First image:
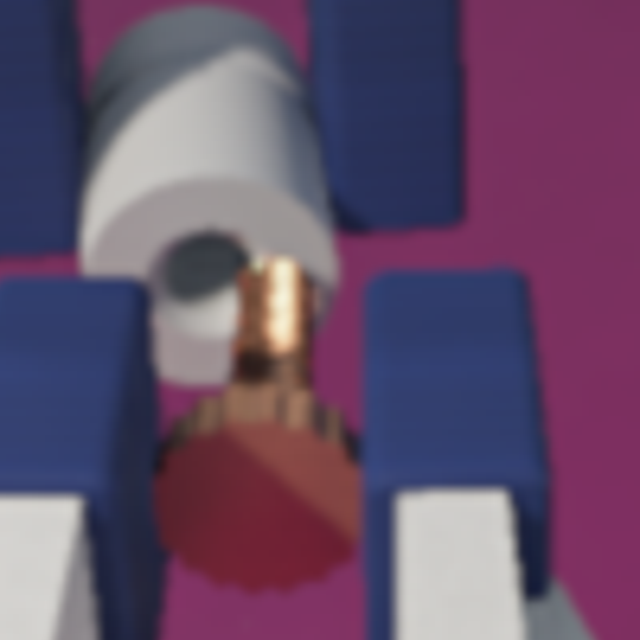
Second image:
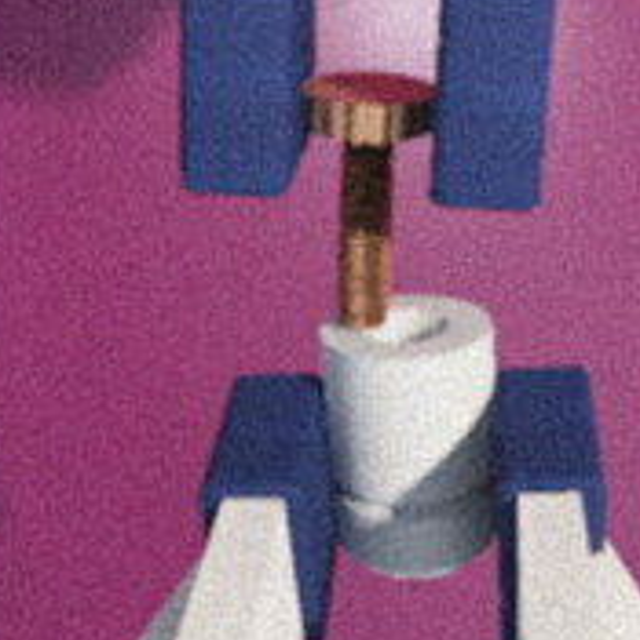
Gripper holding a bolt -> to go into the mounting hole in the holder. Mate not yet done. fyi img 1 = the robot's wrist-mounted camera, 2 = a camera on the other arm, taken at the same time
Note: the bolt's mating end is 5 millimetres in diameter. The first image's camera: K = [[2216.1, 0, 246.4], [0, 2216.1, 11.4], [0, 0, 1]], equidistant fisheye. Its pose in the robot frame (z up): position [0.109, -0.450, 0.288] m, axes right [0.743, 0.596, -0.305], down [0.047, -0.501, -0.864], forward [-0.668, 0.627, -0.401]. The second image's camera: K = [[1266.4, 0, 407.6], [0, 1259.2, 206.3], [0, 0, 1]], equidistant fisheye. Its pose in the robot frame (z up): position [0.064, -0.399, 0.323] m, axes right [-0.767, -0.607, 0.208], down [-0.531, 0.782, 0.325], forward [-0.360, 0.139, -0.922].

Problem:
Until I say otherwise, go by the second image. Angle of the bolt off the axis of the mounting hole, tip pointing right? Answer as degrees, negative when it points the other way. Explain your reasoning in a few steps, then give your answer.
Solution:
Tip at (362, 320)
20 mm back along its center line: (369, 113)
If it were straight, that would be at (348, 109)
The difference has a component of 20.8 px right
At about 11.44 px/mm, that's 20.8 / 11.44 = 1.8 mm
Its rear end leans asin(1.8 / 20) = 5° that way, so its tip points left
Answer: -5
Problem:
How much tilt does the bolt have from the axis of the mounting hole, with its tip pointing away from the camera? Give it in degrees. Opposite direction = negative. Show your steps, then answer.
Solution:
If it were straight, the bolt would be seen about 68° from end-on
It's seen about 65° from end-on
Its rear end leans 68 - 65 = 3° towards the camera, so its tip points away from the camera
Answer: 3
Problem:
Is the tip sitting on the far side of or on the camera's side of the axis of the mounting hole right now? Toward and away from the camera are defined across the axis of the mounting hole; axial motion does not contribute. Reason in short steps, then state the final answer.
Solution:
The second image: tip at (362, 320), mounting hole at (406, 325)
The first image: tip at (276, 290), mounting hole at (210, 283)
Let g be the gap along the axis, d the offset away from the second image's camera, and s the offset to the right in the second image
s ≈ -4.0 mm
In the second image it looks 0.7 mm out along the axis: 0.93 g + 0.37 d + 0.01 s = 0.7
In the first image it looks 0.7 mm out along the axis: 0.57 g + 0.82 d + 0.08 s = 0.7
Solving: g = 0.4 mm, d = 1.0 mm
Answer: far side
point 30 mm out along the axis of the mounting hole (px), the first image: (232, 614)
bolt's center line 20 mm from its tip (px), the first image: (262, 483)
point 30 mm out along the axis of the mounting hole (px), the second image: (388, 0)
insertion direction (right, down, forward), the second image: [0.05, 0.96, 0.28]
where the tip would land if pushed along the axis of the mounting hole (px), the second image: (362, 324)
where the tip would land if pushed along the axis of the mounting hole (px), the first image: (276, 287)
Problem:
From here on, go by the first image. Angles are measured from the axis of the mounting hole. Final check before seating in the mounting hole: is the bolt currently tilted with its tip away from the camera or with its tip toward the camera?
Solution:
It is tilted with its tip 3° away from the camera.
